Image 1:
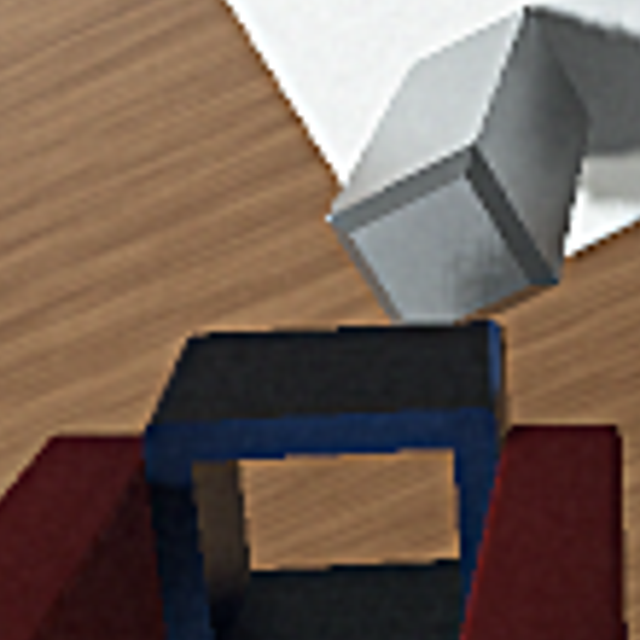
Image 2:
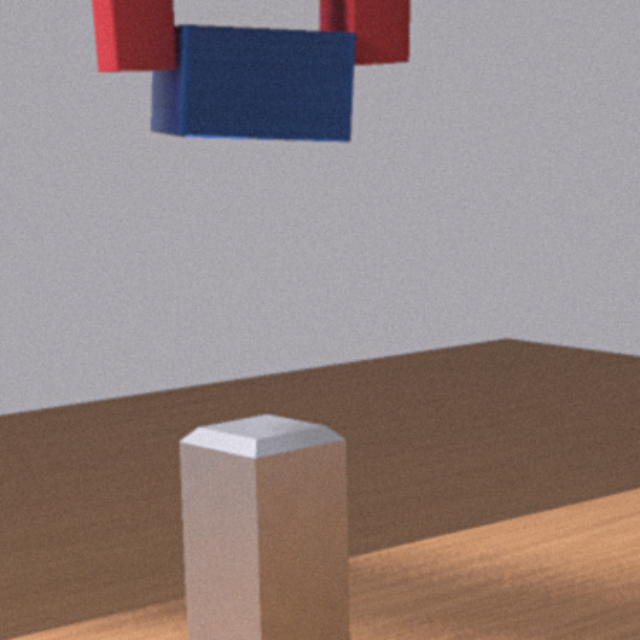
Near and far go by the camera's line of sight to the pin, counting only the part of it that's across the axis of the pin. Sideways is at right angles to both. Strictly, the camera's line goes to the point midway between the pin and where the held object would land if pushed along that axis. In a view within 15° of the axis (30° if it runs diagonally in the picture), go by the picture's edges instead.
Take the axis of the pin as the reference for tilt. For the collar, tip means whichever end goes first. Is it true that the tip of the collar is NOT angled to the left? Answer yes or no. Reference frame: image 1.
no
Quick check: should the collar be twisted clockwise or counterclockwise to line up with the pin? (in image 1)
counterclockwise
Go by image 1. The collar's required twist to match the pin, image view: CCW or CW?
CCW
